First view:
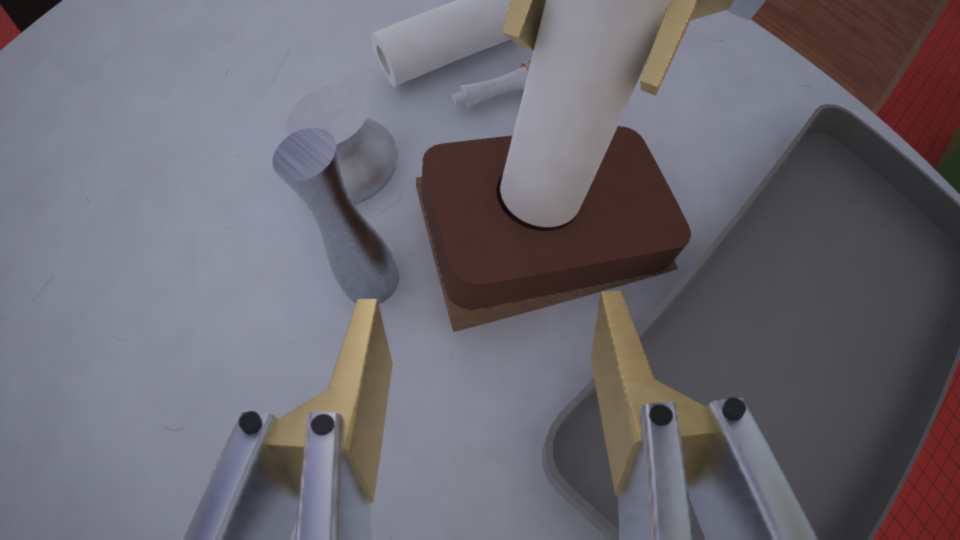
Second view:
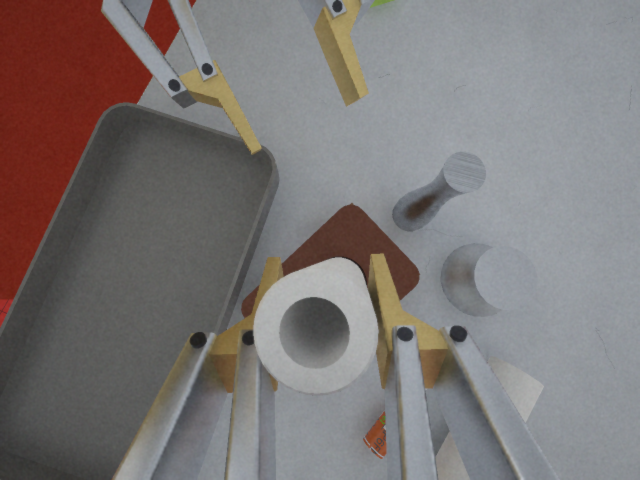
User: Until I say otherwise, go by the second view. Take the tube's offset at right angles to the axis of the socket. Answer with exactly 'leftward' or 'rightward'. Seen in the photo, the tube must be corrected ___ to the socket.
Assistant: rightward
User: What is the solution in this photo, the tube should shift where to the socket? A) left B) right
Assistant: B
